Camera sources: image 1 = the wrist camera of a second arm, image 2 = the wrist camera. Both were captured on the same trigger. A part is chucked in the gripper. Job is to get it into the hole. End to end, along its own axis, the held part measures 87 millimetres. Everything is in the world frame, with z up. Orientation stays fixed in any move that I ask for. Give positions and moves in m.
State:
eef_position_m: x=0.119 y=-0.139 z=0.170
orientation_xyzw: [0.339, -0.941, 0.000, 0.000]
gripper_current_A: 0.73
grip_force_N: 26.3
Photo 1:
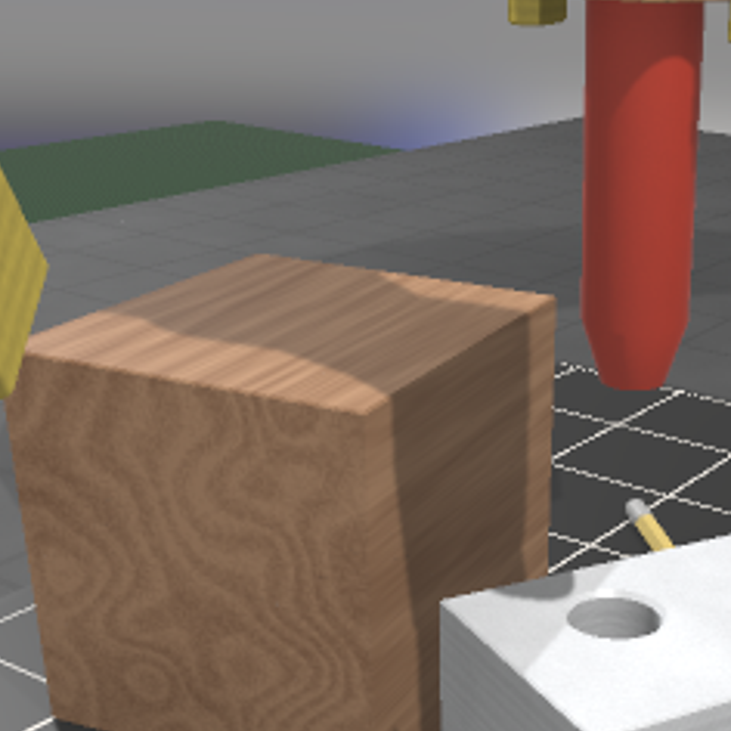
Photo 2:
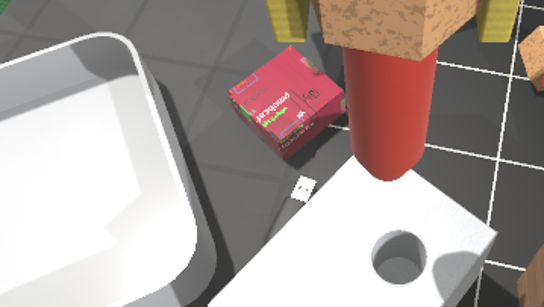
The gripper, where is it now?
x=0.119 y=-0.139 z=0.170
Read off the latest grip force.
26.3 N
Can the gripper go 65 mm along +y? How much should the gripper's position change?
x=0.000 y=0.065 z=0.000
